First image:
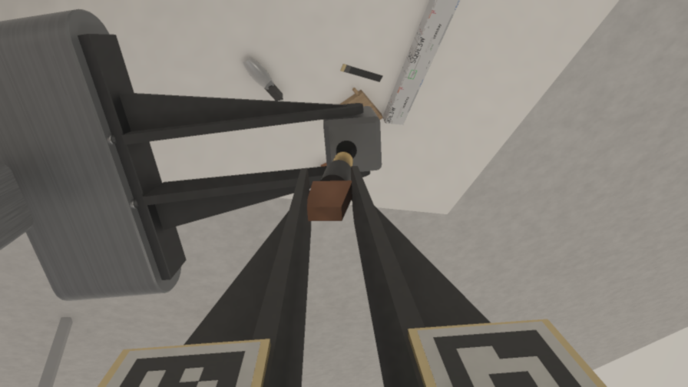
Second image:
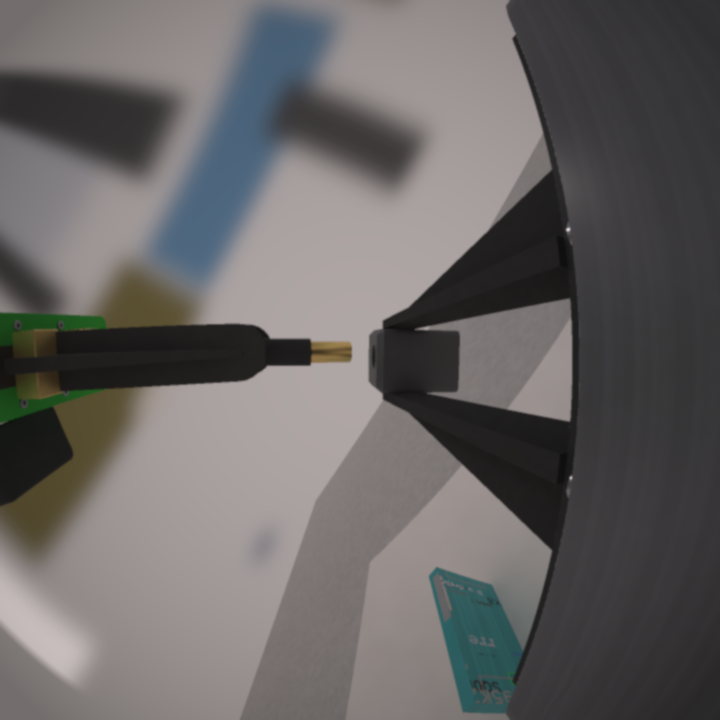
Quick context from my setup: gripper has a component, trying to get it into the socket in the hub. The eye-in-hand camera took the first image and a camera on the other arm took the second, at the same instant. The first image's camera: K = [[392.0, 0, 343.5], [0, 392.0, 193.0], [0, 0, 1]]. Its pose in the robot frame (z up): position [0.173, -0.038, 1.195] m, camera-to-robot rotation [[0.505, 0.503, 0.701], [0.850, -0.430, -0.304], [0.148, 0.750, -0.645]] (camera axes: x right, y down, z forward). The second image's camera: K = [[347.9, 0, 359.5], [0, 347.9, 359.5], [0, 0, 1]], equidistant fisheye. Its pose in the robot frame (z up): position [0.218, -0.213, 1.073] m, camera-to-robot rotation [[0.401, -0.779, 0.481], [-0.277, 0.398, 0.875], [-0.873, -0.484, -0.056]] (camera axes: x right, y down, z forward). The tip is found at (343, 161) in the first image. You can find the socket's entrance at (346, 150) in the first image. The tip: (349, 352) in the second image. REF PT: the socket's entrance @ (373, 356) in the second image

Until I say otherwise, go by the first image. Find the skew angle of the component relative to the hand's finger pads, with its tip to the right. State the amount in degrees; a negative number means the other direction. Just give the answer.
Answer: 9
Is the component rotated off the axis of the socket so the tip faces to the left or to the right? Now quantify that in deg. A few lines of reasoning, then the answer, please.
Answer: Tip at (343, 161)
50 mm back along its center line: (327, 203)
If it were straight, that would be at (349, 203)
The difference has a component of 22.0 px to the left
At about 3.0 px/mm, that's 22.0 / 3.0 = 7.3 mm
Its tail end leans asin(7.3 / 50) = 8° that way, so its tip points to the right
Answer: 8° right
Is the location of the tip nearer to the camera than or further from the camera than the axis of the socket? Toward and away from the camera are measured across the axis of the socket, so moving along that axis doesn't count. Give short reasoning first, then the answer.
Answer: The first image: tip at (343, 161), socket at (346, 150)
The second image: tip at (349, 352), socket at (373, 356)
Let g be the gap along the axis, d the offset away from the first image's camera, and s the offset to the right in the first image
s ≈ -2.1 mm
In the first image it looks 4.4 mm out along the axis: 0.26 g + 0.97 d + 0.02 s = 4.4
In the second image it looks 9.9 mm out along the axis: 0.99 g + 0.01 d + 0.16 s = 9.9
Solving: g = 10.3 mm, d = 1.8 mm
Answer: Further
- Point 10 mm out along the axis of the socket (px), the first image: (347, 156)
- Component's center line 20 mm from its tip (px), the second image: (301, 352)
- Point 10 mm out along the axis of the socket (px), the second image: (350, 356)
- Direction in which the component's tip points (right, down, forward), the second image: [0.96, -0.01, 0.27]
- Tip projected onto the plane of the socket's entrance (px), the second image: (374, 352)
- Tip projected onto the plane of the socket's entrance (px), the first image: (342, 155)
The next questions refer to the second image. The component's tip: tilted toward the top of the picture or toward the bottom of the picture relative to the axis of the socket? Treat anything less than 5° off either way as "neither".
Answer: neither
